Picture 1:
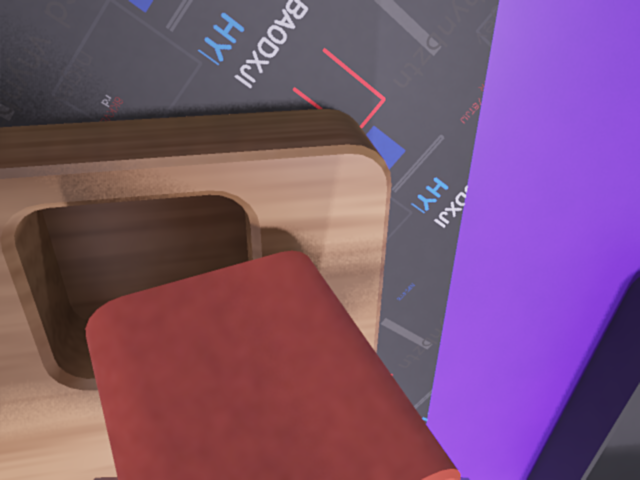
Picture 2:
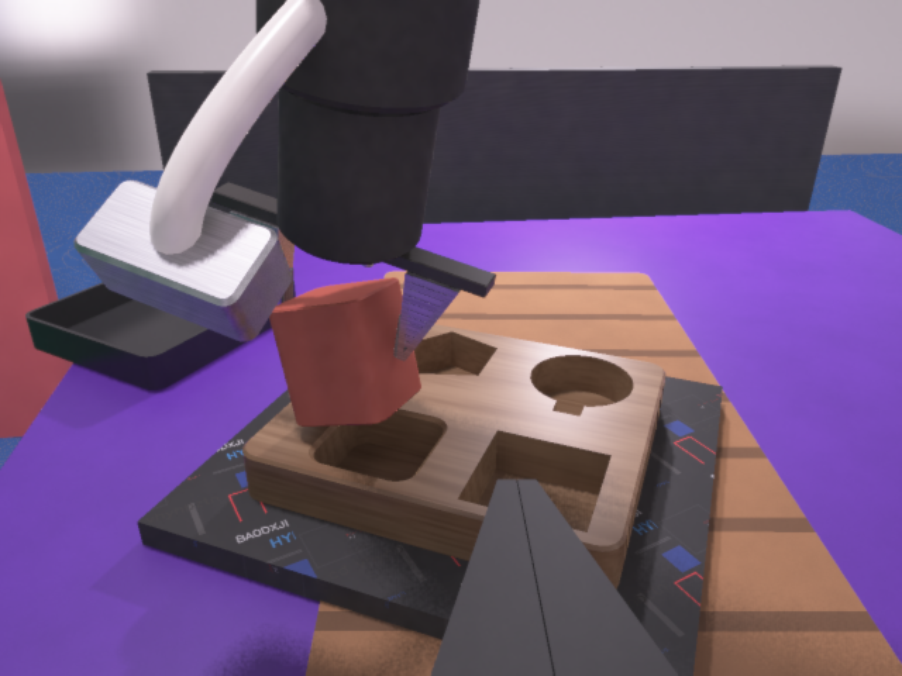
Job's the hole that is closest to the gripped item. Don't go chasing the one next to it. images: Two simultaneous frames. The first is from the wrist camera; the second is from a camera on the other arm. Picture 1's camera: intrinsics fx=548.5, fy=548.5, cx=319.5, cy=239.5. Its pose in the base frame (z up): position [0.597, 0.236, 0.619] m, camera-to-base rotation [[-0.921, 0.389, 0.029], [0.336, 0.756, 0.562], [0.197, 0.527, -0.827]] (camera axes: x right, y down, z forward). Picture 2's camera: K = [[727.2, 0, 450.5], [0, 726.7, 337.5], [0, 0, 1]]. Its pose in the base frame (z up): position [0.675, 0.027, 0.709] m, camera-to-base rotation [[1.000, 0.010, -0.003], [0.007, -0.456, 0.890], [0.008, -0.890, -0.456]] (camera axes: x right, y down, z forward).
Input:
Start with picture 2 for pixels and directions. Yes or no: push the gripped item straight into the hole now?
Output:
No. Tilt the gripped item's rear end 10° to the right and 14° toward the viewer, pivoting on its leading end. Move the gripped item 7.9 mm to the right and 13.6 mm toward the viewer. Then slide it straight in.
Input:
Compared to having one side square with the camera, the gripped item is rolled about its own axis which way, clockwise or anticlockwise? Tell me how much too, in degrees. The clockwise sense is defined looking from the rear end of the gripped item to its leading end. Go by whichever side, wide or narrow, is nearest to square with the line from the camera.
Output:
clockwise, 33°
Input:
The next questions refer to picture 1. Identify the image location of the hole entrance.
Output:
(148, 299)
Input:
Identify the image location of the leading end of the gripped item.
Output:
(212, 347)
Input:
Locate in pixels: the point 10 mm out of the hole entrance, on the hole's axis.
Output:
(145, 328)
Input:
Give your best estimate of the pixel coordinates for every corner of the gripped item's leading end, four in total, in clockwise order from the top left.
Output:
(82, 307), (309, 244), (302, 375), (125, 441)
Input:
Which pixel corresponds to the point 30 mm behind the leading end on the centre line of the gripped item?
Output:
(262, 462)
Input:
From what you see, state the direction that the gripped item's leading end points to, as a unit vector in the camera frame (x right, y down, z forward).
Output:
[-0.44, -0.59, 0.67]
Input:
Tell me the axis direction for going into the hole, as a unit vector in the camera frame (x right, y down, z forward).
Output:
[-0.20, -0.53, 0.83]
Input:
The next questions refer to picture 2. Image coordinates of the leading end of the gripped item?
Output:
(361, 405)
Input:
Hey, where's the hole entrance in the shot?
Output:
(379, 438)
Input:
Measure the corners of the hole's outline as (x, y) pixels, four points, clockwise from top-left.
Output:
(357, 401), (448, 422), (406, 482), (305, 456)
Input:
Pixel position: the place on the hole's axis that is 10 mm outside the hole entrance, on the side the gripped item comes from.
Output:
(379, 420)
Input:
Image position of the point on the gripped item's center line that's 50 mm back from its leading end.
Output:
(336, 303)
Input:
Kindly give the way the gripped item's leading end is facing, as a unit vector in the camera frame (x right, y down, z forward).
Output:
[0.19, 0.95, 0.24]
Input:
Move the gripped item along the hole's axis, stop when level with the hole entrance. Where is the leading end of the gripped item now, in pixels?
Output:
(362, 423)
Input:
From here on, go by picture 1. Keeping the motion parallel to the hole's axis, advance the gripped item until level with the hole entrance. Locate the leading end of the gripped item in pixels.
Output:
(211, 319)
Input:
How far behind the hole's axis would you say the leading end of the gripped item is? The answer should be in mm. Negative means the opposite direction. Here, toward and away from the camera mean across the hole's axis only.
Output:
6.3
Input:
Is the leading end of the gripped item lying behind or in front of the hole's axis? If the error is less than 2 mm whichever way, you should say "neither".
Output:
behind
